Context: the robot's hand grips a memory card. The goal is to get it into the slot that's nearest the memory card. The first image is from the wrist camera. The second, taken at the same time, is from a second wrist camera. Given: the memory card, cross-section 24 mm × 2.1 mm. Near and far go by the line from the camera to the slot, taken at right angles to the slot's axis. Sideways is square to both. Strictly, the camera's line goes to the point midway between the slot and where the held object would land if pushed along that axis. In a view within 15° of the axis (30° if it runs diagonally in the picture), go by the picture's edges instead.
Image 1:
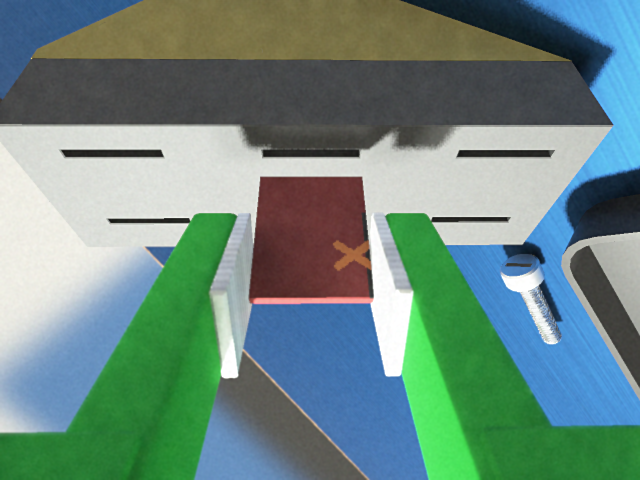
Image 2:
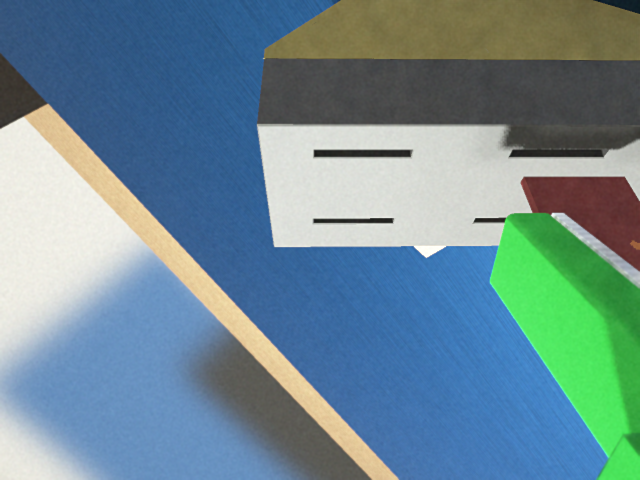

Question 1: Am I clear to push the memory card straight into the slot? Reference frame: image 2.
Yes. It's lined up and straight, so slide it straight in.
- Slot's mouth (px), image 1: [311, 154]
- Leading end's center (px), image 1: [311, 178]
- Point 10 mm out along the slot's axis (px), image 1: [311, 183]
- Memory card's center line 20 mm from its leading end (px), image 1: [311, 249]
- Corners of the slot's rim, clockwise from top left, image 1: [262, 150], [360, 150], [359, 157], [263, 157]
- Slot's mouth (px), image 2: [559, 154]
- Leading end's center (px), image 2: [571, 178]
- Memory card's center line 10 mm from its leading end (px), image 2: [588, 211]
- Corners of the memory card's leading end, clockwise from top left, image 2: [523, 175], [624, 175], [618, 181], [519, 181]
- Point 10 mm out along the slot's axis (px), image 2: [574, 183]
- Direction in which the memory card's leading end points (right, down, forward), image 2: [-0.01, -0.82, 0.57]
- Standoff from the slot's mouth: 8 mm
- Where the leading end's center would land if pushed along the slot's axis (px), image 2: [559, 153]
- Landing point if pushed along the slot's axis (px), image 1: [311, 153]
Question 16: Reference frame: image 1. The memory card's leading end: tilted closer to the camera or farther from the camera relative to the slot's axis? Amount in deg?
0.1 degrees closer
